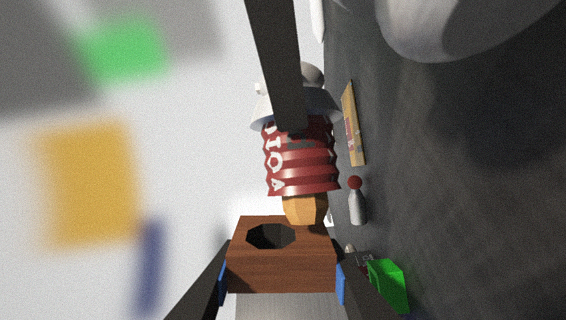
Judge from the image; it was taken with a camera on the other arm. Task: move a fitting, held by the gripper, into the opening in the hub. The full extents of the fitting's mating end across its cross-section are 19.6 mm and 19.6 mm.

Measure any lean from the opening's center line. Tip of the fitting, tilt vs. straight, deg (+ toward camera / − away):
17.4°
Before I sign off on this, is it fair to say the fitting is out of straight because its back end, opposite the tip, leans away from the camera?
Yes
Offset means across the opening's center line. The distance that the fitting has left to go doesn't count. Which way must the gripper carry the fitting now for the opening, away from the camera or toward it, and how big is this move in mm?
Away from the camera, 3.6 mm.
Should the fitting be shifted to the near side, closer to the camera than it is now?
No
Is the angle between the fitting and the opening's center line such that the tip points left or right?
right
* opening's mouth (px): (270, 235)
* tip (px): (307, 221)
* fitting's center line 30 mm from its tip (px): (299, 154)
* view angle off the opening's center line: 60.2°
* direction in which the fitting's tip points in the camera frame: [0.11, 0.99, -0.10]
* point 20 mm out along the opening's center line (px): (270, 194)
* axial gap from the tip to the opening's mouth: 0.0086 m
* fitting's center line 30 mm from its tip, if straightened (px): (308, 154)
